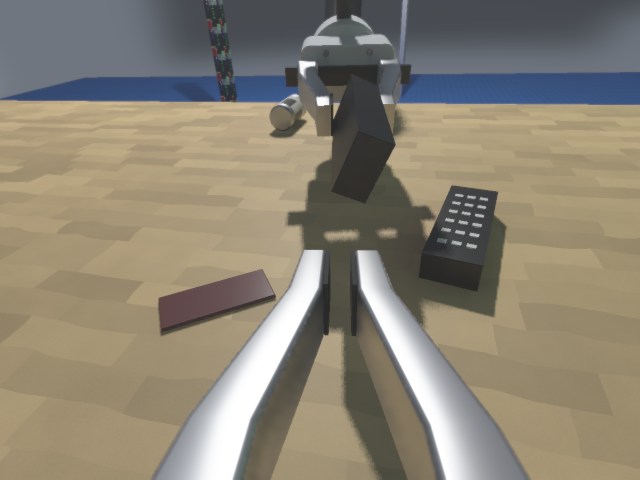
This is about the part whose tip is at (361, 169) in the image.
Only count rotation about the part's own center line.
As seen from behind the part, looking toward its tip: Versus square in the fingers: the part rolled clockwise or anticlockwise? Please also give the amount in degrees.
Anticlockwise, 22°
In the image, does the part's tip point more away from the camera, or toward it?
Toward
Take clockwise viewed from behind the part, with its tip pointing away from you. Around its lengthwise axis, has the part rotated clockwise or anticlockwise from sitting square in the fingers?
Anticlockwise
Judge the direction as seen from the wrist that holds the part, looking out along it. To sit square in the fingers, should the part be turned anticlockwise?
No
